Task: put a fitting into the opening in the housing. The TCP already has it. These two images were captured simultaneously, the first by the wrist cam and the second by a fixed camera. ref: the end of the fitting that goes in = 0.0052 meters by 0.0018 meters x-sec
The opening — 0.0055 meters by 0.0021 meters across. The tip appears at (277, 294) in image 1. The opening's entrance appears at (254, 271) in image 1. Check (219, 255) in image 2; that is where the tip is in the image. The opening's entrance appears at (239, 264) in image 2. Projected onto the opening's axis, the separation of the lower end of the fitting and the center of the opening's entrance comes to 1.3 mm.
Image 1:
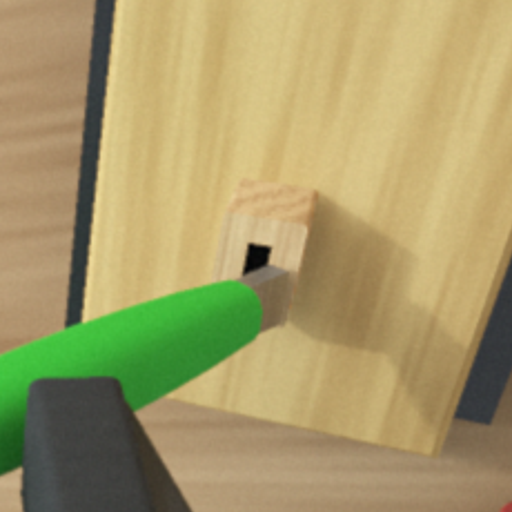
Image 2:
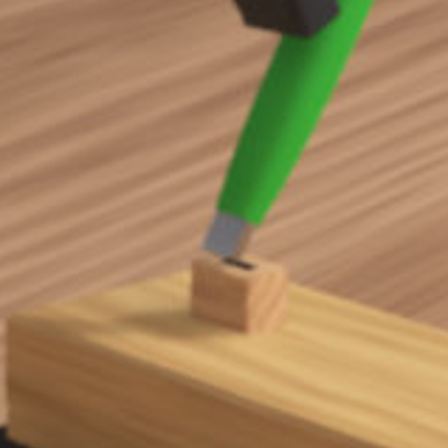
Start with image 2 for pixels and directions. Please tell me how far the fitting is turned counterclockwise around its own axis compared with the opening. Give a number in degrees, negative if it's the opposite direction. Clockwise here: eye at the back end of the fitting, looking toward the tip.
4
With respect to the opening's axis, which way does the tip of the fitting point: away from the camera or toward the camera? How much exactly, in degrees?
22° toward
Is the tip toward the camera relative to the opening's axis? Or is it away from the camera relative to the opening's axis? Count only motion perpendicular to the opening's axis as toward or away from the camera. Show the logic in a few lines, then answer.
Image 2: tip at (219, 255), opening at (239, 264)
Image 1: tip at (277, 294), opening at (254, 271)
Let g be the gap along the axis, d the offset away from image 2's camera, and s the offset to the right in image 2
s ≈ -2.4 mm
In image 2 it looks 1.0 mm out along the axis: 0.96 g + 0.28 d = 1.0
In image 1 it looks 1.3 mm out along the axis: 0.49 g + 0.72 d - 0.5 s = 1.3
Solving: g = 1.2 mm, d = -0.7 mm
Answer: toward
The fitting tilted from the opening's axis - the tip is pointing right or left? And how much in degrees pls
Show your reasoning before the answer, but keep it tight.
Tip at (219, 255)
20 mm back along its center line: (287, 107)
If it were straight, that would be at (221, 96)
The difference has a component of 66.8 px right
At about 8.33 px/mm, that's 66.8 / 8.33 = 8.0 mm
Its back end leans asin(8.0 / 20) = 24° that way, so its tip points left
Answer: 24° left
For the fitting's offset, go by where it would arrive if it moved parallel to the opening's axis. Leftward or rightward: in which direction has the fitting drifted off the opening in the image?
Leftward
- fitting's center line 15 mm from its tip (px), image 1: (152, 348)
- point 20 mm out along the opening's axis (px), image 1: (208, 395)
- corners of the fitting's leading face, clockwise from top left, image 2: (200, 247), (230, 258), (239, 263), (208, 252)
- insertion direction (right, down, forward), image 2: [0.04, 0.95, 0.32]
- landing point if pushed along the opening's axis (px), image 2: (219, 265)
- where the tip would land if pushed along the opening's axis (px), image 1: (279, 286)
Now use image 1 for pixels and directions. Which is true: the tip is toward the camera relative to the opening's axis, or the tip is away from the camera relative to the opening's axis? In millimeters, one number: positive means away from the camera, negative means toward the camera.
0.8
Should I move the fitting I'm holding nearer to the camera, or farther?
I should move it nearer.
